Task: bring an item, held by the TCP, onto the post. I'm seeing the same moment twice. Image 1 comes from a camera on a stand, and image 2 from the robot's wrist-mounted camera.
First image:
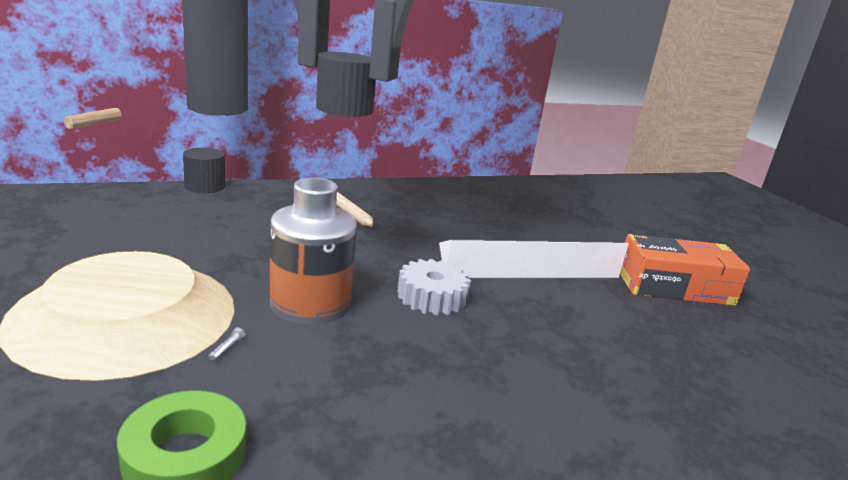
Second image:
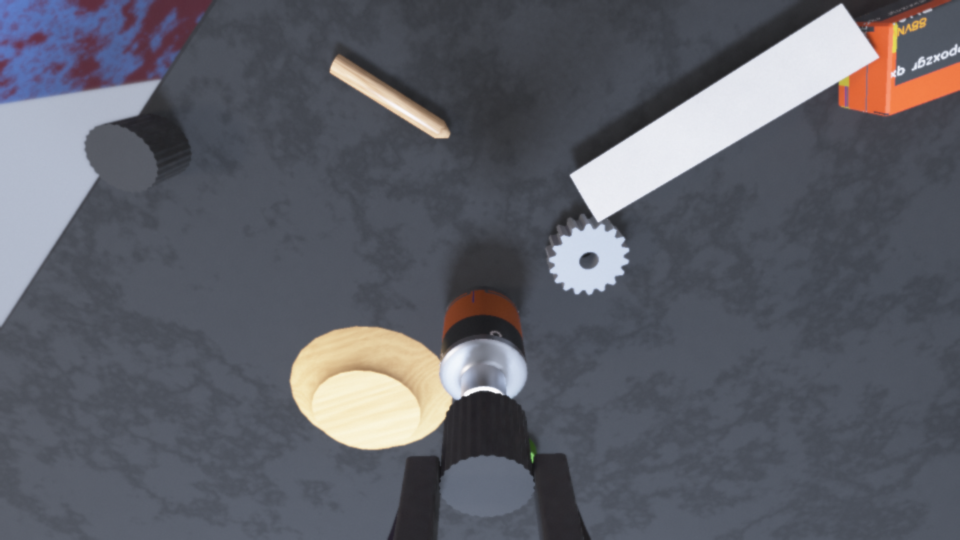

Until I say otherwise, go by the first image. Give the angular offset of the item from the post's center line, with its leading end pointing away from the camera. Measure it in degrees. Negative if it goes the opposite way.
0
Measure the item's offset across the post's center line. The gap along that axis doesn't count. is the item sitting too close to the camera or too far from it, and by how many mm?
too far from the camera, 19.4 mm
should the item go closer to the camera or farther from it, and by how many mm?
closer to the camera, 19.4 mm
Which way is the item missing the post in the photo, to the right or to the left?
It's missing it to the right.
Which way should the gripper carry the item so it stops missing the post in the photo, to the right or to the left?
It should carry it to the left.
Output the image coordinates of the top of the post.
(316, 184)
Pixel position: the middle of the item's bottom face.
(344, 109)
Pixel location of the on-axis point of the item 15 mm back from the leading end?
(347, 75)
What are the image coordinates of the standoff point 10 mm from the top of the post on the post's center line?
(317, 162)
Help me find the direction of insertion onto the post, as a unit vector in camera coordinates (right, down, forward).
[-0.12, 0.90, 0.42]
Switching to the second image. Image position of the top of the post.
(483, 404)
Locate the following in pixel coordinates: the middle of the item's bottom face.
(485, 421)
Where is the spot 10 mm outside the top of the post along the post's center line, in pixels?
(484, 424)
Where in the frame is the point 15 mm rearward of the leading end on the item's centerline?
(486, 463)
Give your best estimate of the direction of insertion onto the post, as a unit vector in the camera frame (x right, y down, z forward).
[0.00, -0.48, 0.87]
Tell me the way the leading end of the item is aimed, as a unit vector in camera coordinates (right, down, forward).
[0.00, -0.48, 0.87]
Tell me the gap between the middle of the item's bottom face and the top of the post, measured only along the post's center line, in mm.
29.1
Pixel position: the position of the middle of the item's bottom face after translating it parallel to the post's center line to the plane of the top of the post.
(483, 360)
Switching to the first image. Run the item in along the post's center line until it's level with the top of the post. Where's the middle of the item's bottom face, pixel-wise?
(340, 171)
